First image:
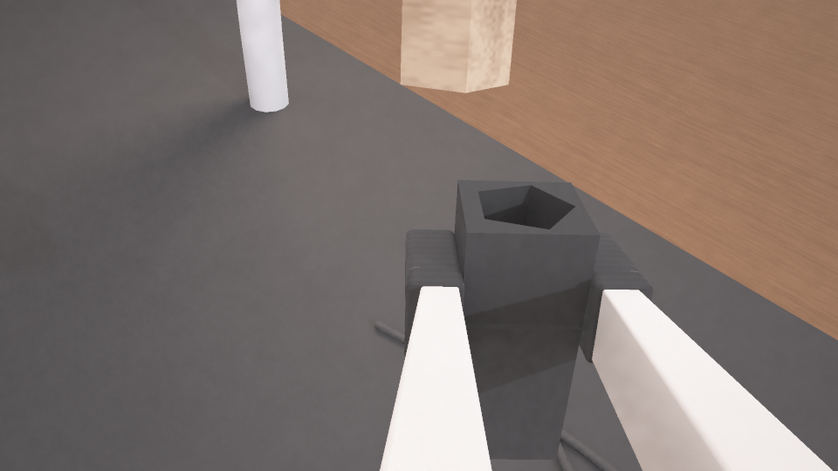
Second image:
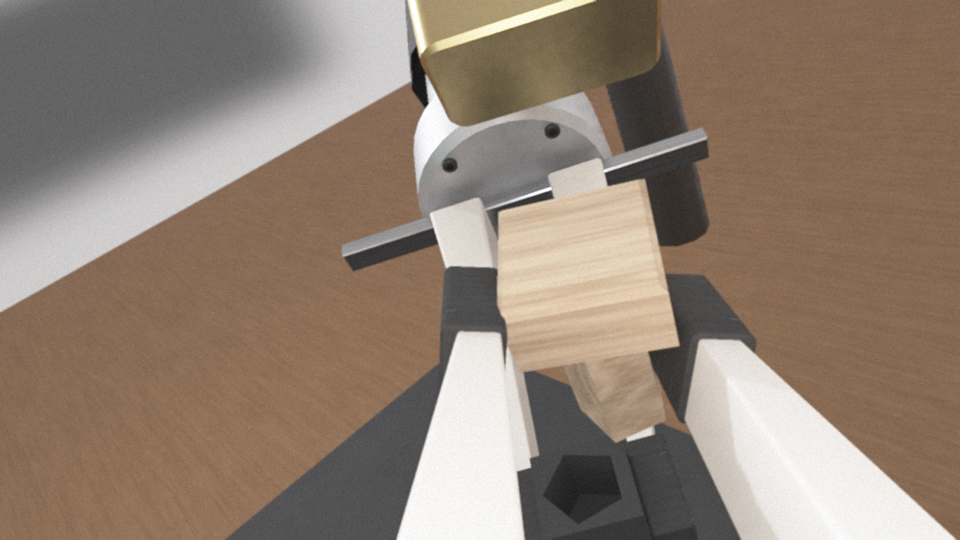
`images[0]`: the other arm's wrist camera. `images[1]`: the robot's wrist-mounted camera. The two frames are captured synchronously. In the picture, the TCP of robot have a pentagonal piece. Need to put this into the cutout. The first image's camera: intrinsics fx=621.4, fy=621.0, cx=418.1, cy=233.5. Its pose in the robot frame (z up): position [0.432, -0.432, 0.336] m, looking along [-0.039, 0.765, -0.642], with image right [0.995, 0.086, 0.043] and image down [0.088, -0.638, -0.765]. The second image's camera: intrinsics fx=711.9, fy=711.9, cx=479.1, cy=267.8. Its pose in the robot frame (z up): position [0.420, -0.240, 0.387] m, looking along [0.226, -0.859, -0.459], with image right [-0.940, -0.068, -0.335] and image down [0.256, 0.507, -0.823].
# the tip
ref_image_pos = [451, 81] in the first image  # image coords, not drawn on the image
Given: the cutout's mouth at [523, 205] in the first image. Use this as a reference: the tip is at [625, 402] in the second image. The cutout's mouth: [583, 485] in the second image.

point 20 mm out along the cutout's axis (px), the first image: [538, 88]
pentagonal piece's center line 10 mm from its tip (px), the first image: [455, 10]
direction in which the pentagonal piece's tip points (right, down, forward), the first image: [-0.04, 0.91, 0.41]
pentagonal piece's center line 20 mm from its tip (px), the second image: [604, 340]
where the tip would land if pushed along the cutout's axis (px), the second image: [644, 463]
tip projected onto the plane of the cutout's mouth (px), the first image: [444, 207]
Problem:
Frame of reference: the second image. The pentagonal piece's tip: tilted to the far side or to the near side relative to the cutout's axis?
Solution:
far side
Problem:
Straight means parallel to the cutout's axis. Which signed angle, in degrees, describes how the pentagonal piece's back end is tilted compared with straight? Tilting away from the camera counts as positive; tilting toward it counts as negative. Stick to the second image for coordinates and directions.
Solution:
-5°
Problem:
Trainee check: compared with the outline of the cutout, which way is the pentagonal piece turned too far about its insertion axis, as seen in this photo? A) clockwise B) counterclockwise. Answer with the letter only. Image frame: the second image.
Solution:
A
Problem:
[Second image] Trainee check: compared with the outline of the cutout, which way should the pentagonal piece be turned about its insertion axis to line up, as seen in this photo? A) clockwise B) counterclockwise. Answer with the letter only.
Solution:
B
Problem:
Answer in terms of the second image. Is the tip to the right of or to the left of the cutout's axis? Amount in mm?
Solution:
13.5 mm right
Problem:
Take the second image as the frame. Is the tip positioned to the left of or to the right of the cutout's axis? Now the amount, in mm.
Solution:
13.5 mm right
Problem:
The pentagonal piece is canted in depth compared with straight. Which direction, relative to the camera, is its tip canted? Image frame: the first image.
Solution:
Toward the camera
